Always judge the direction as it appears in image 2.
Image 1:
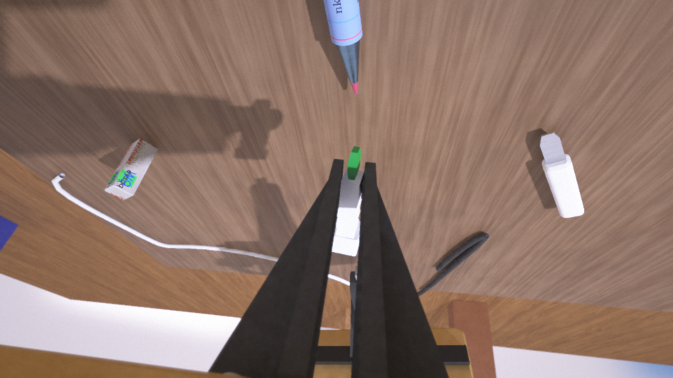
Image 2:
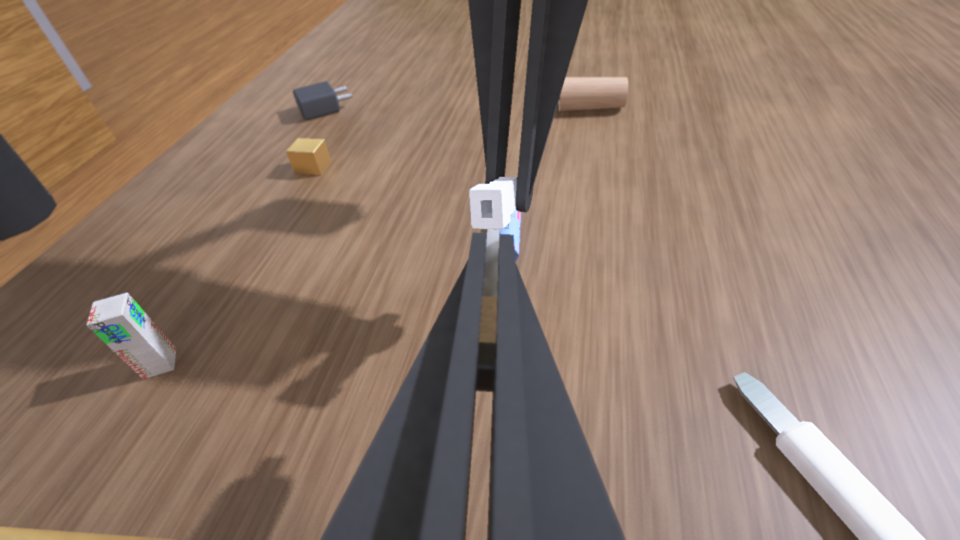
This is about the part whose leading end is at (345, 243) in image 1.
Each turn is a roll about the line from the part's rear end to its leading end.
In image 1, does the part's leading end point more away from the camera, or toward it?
away
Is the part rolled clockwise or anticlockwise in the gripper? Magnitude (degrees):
7.8° anticlockwise
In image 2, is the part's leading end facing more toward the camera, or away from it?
toward
